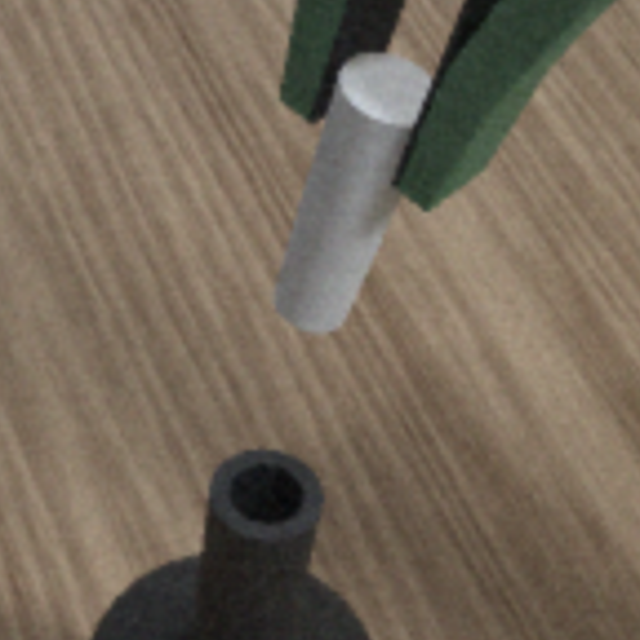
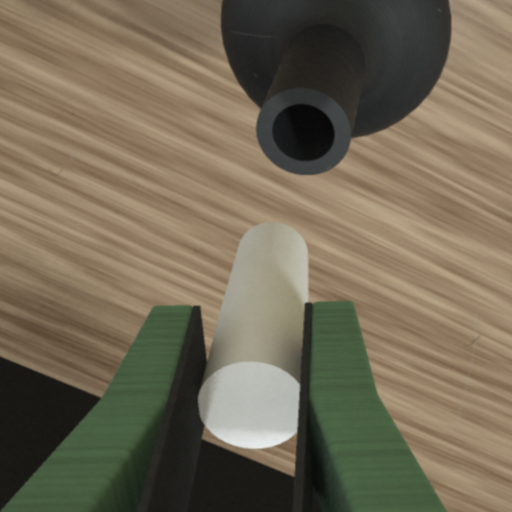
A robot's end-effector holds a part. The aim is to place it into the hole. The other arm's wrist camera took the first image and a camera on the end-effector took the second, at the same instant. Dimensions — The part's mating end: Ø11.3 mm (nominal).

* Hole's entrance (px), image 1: (266, 493)
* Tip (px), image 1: (310, 303)
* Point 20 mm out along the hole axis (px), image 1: (281, 409)
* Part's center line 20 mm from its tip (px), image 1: (353, 188)
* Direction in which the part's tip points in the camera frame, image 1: [-0.23, 0.49, 0.84]
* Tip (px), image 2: (272, 253)
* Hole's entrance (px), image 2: (303, 133)
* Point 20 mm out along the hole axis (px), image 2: (287, 184)
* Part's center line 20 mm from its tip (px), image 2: (262, 330)
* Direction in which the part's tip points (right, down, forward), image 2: [-0.01, -0.46, 0.89]
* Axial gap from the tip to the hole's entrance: 41.6 mm
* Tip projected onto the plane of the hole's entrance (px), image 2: (309, 130)
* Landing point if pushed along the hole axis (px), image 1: (274, 496)

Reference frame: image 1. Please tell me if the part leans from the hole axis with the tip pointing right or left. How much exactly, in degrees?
8° left

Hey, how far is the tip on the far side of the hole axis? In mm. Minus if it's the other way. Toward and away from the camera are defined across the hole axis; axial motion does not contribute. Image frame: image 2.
-0.9

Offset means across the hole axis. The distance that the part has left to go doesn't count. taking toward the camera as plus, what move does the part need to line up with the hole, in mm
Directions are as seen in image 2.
-0.9 mm

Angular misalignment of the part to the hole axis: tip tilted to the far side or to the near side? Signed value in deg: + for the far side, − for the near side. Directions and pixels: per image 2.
6

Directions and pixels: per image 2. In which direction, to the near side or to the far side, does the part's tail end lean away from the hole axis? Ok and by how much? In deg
6° to the near side
